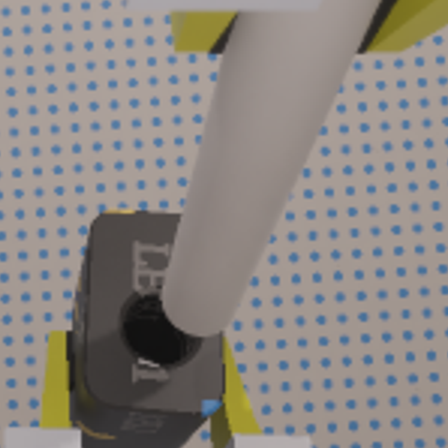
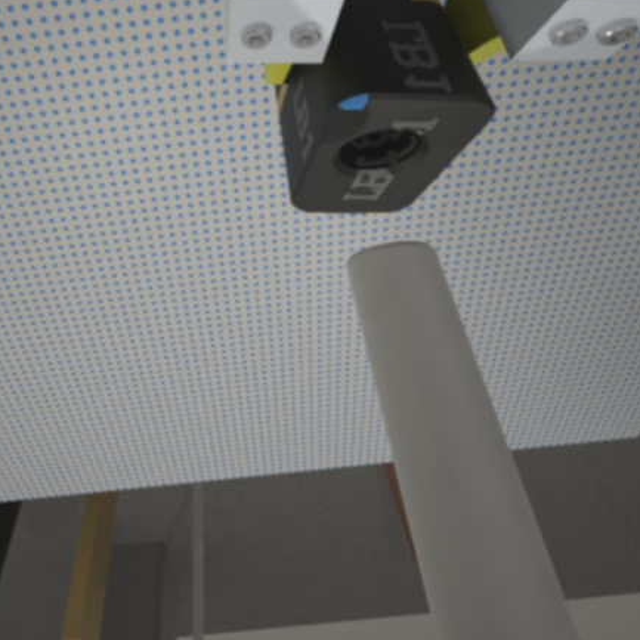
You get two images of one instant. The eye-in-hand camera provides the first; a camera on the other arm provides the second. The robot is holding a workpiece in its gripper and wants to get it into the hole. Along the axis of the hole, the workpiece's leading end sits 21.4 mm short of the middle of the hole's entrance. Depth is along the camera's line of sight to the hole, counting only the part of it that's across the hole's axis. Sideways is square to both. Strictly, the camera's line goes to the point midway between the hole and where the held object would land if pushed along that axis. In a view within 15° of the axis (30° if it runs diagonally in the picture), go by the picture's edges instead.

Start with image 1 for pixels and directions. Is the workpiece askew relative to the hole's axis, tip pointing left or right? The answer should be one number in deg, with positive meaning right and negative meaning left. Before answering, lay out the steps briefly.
Tip at [198, 301]
50 mm back along its center line: [238, 188]
If it were straight, that would be at [257, 199]
The difference has a component of 22.3 px left
At about 6.43 px/mm, that's 22.3 / 6.43 = 3.5 mm
Its rear end leans asin(3.5 / 50) = 4° that way, so its tip points right
Answer: 4
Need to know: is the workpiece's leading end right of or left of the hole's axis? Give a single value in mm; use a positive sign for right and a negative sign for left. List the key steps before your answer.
Tip at [198, 301], hole at [161, 326]
Gap along the axis ≈ 21.4 mm
Pushed straight in, it lands at [180, 332]
Its miss has a component of 20.1 px right
Scale that way ≈ 4.54 px/mm
Offset = 20.1 / 4.54 = 4.4 mm
Answer: 4.4
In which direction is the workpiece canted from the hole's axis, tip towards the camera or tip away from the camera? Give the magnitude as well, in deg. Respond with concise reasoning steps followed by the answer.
If it were straight, the workpiece would be seen about 22° from end-on
It's seen about 23° from end-on
Its rear end leans 23 - 22 = 1° away from the camera, so its tip points towards the camera
Answer: Towards, 1°
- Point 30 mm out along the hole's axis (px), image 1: [184, 280]
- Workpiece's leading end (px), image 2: [388, 254]
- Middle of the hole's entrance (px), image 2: [380, 155]
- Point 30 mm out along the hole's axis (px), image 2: [424, 306]
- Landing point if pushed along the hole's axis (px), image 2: [361, 152]
